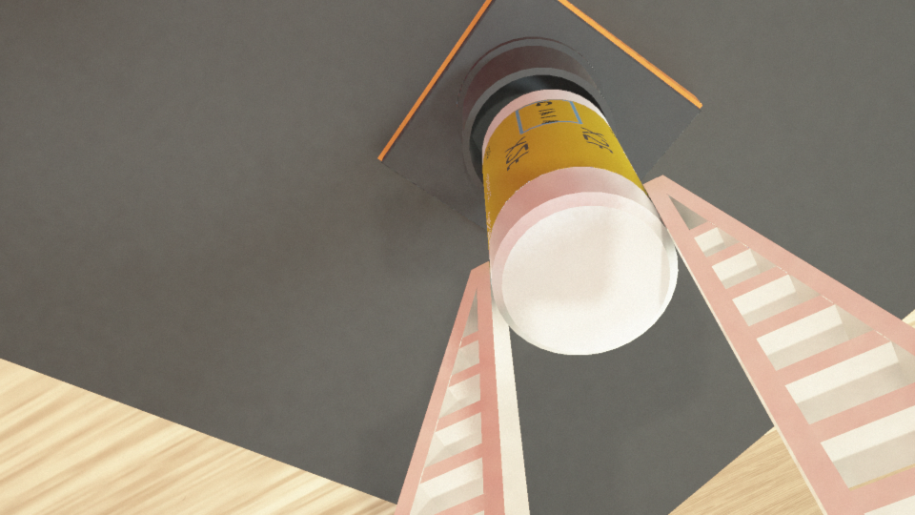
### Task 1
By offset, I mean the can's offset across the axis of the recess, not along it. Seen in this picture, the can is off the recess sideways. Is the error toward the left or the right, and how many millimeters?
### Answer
Toward the right, 1.6 mm

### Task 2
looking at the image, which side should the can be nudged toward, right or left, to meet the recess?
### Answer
left

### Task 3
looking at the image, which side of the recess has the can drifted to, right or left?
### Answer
right

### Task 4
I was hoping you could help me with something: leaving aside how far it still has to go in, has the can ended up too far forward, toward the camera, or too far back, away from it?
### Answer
back

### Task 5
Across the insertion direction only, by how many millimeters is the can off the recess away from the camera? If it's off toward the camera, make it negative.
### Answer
+1.8 mm

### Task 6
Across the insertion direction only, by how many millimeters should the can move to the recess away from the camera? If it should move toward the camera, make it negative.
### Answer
-1.8 mm
